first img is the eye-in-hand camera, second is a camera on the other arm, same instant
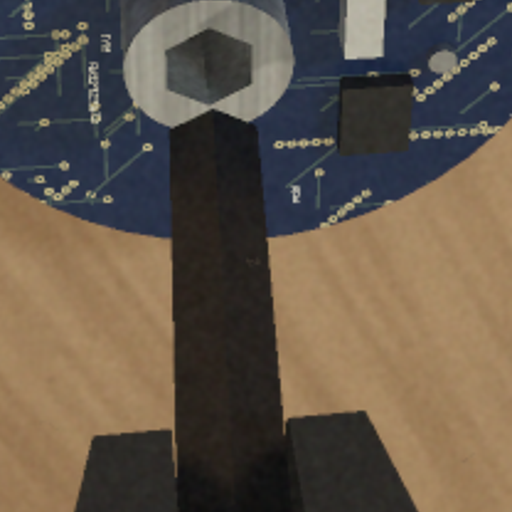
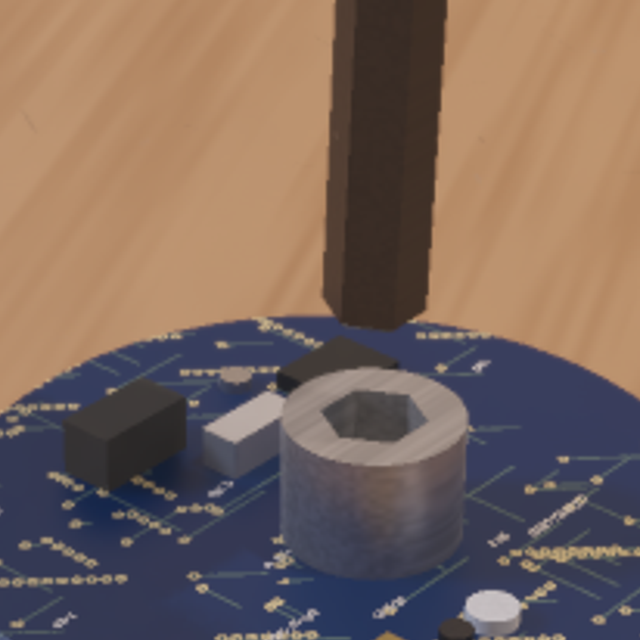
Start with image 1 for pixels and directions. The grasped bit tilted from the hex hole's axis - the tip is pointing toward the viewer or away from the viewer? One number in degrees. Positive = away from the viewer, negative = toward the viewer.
1.1
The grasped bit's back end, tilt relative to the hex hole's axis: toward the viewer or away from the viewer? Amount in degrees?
toward, 1.1°
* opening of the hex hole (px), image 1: (209, 67)
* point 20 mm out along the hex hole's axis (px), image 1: (228, 219)
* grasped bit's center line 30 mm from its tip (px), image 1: (228, 420)
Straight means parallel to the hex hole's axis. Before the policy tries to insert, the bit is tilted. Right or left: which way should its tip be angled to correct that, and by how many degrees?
Left, 2.7 degrees
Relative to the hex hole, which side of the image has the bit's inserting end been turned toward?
Right
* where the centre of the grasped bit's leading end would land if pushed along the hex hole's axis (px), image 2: (371, 423)
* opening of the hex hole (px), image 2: (374, 415)
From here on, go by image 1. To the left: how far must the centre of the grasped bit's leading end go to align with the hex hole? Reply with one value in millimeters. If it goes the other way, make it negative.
-0.5
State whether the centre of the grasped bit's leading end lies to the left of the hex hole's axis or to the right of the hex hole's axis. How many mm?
left, 0.5 mm
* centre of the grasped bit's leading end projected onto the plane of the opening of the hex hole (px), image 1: (203, 58)
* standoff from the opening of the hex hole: 11.7 mm
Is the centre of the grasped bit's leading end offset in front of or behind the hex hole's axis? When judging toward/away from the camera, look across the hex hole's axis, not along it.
in front
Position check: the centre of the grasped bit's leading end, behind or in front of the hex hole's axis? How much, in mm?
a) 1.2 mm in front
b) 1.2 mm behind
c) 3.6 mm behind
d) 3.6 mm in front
a
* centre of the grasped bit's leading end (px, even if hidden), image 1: (213, 143)
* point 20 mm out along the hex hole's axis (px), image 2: (378, 217)
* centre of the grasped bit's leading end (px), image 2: (374, 309)
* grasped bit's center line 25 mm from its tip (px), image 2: (388, 51)
